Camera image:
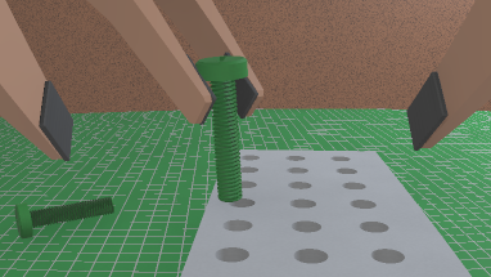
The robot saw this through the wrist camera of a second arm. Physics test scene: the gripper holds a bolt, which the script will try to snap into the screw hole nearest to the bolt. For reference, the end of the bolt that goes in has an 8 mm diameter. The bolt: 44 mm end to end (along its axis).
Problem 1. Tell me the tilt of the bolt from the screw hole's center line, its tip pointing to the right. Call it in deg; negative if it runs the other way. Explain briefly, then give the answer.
Tip at [230, 197]
30 mm back along its center line: [224, 104]
If it were straight, that would be at [229, 103]
The difference has a component of 4.9 px to the left
At about 3.33 px/mm, that's 4.9 / 3.33 = 1.5 mm
Its rear end leans asin(1.5 / 30) = 3° that way, so its tip points to the right
=> +3

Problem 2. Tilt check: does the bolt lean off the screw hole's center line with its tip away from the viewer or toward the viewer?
Away

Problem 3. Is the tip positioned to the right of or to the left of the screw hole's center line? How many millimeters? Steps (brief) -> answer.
Tip at [230, 197], screw hole at [241, 202]
Gap along the axis ≈ 1.4 mm
Pushed straight in, it lands at [230, 201]
Its miss has a component of 11.3 px to the left
Scale that way ≈ 3.16 px/mm
Offset = 11.3 / 3.16 = 3.6 mm
=> 3.6 mm left

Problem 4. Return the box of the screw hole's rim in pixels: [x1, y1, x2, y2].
[228, 198, 255, 207]

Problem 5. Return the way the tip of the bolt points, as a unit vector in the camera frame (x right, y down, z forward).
[0.07, 0.94, 0.34]

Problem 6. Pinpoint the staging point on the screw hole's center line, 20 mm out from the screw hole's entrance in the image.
[241, 140]

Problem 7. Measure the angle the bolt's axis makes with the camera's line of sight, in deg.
67

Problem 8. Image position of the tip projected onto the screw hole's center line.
[241, 198]
